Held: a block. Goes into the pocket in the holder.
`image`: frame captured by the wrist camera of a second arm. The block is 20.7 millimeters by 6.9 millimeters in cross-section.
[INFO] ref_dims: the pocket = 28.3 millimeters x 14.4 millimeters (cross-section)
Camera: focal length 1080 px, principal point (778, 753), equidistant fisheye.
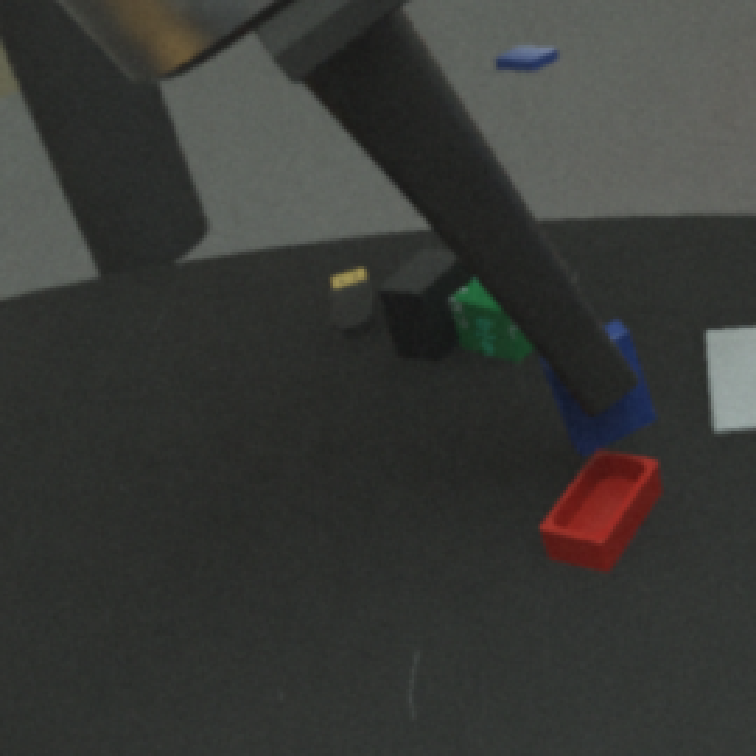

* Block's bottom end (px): (615, 432)
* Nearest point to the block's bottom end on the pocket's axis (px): (594, 464)
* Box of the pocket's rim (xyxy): [546, 452, 651, 536]
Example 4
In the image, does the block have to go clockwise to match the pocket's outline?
No.
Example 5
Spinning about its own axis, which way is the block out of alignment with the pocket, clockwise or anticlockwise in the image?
It's out clockwise.
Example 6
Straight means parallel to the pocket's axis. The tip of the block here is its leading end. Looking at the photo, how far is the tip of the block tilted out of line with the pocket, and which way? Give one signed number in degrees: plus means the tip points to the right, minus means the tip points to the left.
8°
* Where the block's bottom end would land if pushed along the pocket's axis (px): (620, 460)
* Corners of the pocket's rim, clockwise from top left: (600, 452), (651, 462), (599, 536), (546, 524)
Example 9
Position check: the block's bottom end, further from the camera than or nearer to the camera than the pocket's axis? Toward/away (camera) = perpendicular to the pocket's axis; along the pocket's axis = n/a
Further
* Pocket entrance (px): (599, 492)
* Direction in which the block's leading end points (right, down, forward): [0.18, 0.56, 0.81]
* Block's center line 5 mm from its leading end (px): (609, 416)
